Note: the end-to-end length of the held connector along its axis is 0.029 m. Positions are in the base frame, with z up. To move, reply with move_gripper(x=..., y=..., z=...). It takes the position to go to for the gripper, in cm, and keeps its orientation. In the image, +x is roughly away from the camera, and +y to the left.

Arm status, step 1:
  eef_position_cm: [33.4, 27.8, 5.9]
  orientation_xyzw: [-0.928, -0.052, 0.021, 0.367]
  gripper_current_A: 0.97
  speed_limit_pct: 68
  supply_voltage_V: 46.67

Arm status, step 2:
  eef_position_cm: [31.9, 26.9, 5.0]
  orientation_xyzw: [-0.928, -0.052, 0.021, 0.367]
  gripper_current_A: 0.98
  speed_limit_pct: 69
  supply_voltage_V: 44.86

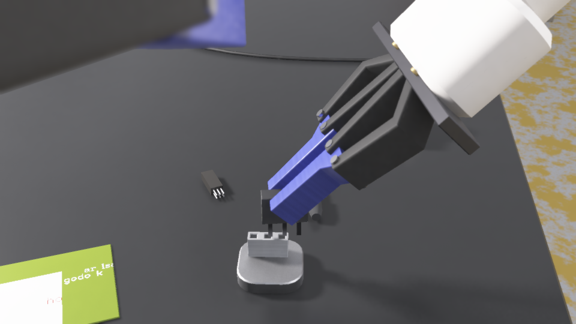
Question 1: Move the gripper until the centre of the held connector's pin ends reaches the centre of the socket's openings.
move_gripper(x=32.0, y=27.8, z=4.8)
